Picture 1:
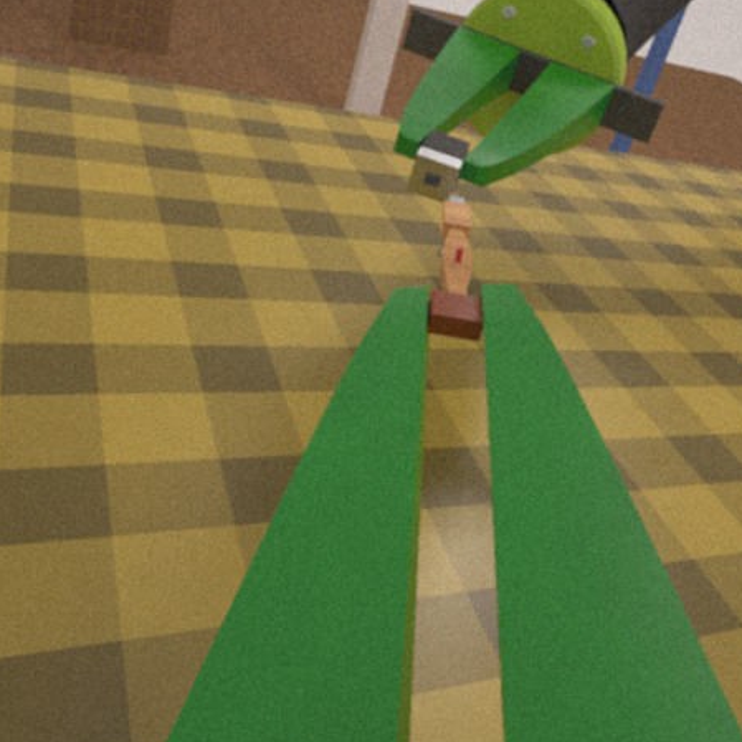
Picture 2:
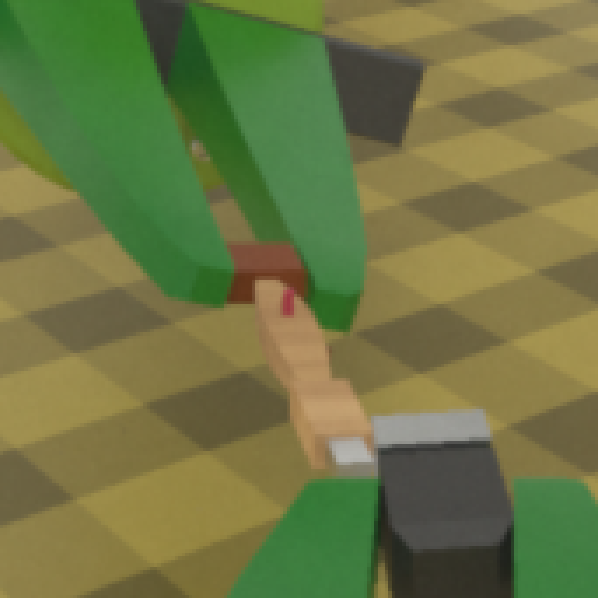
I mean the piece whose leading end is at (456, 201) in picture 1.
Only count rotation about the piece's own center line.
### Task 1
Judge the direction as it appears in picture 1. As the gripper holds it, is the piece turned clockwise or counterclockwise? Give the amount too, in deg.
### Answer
14° clockwise
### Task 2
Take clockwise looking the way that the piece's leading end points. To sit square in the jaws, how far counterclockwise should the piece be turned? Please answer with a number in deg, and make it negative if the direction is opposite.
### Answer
+14
